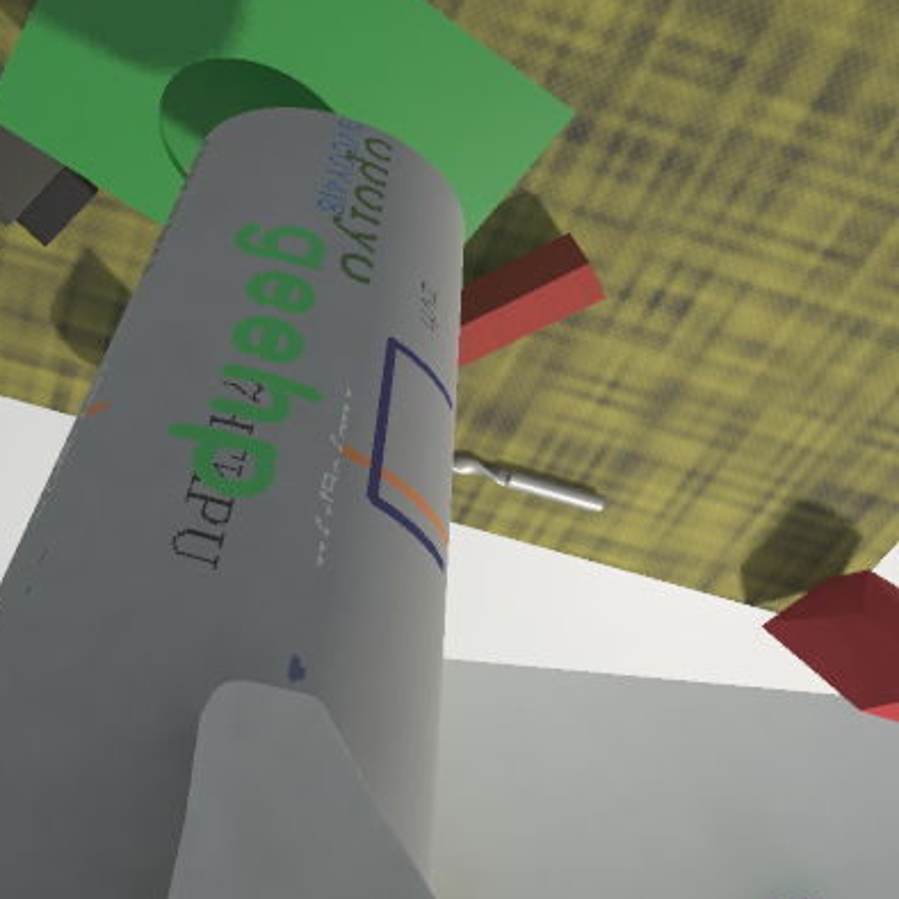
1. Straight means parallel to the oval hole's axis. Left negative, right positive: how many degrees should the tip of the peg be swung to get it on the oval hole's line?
-11°

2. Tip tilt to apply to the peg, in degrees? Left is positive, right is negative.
+11°

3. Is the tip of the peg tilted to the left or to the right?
The tip is tilted to the right.

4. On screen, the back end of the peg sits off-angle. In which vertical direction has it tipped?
Down

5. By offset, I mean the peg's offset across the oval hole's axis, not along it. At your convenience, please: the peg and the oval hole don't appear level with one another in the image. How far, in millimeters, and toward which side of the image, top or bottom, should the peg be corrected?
Toward the bottom, 0.8 mm

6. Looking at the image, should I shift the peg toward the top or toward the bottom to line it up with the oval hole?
Shift it toward the bottom of the image.

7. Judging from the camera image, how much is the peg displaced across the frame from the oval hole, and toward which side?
8.8 mm toward the right

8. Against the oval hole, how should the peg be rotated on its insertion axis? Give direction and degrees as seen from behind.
Clockwise 13°

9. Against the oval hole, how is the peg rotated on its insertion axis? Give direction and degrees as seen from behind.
Anticlockwise 13°

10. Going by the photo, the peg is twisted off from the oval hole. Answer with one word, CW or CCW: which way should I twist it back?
CW
